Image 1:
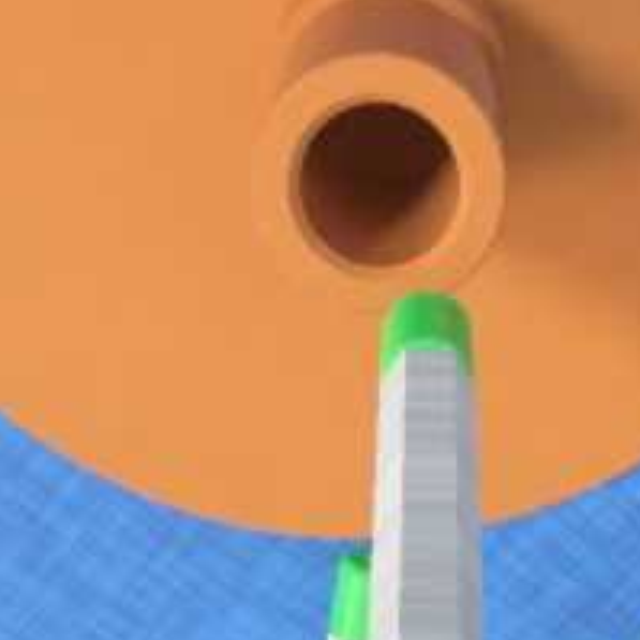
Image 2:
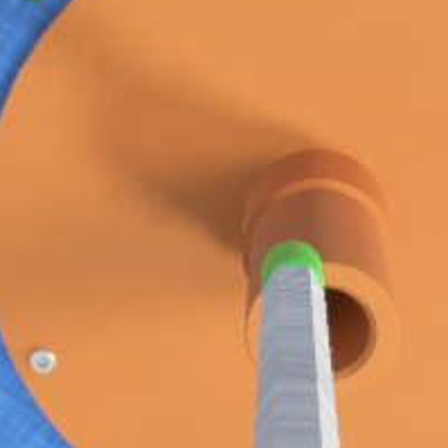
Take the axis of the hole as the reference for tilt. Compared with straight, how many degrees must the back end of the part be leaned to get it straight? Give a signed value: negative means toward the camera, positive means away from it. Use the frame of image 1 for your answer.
-7°

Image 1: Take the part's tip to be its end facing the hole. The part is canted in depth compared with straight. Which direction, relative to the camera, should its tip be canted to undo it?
Away from the camera

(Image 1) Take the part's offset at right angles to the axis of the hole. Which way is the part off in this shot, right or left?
It's off to the right.

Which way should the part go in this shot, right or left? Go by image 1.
It should go left.

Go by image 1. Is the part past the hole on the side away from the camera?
Yes
